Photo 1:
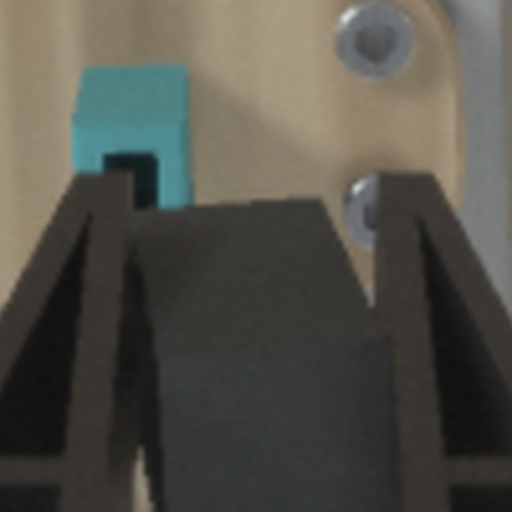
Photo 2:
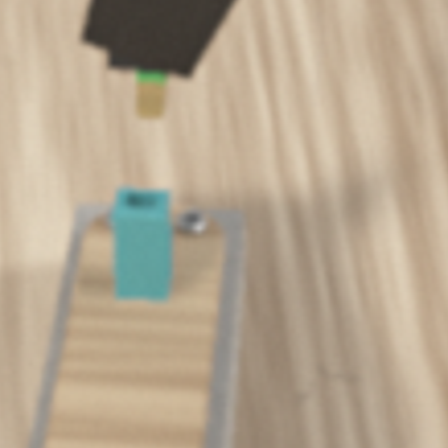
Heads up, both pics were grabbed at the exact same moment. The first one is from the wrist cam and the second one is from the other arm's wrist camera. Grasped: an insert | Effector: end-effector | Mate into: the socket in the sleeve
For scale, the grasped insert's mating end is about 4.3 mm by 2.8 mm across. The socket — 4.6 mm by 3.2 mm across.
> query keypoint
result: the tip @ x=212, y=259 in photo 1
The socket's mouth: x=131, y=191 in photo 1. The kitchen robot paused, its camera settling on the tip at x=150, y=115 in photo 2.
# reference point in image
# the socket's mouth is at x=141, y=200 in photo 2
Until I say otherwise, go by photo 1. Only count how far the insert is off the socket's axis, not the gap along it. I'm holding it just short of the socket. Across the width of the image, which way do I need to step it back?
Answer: To the left.
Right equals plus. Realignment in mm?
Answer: -5 mm
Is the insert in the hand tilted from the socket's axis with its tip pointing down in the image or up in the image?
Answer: Up
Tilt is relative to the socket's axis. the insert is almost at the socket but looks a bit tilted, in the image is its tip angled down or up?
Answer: its tip is angled up.
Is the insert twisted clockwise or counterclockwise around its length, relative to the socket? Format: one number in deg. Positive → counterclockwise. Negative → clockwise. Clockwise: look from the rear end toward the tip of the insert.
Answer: 0
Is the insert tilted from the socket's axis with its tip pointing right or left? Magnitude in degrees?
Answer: Left, 5 degrees
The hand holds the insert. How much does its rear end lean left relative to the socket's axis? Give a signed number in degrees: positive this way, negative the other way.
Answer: -5
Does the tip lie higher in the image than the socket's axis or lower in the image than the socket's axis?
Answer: Lower
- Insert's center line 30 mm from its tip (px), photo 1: x=277, y=473
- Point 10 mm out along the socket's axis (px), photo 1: x=126, y=235
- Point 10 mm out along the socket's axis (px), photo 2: x=140, y=145
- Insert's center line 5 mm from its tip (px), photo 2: x=151, y=85
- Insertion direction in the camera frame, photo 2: [-0.02, 0.74, 0.67]
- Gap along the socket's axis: 12 mm
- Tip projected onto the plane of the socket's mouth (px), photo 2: x=151, y=181
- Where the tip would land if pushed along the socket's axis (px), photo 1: x=211, y=204
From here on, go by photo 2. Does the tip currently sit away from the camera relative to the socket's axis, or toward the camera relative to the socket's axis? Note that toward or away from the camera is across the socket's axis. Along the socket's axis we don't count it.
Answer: Away
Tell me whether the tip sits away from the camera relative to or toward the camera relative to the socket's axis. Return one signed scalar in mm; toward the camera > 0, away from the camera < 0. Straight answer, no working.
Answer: -4
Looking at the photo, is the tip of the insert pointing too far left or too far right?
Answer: It's pointing too far left.
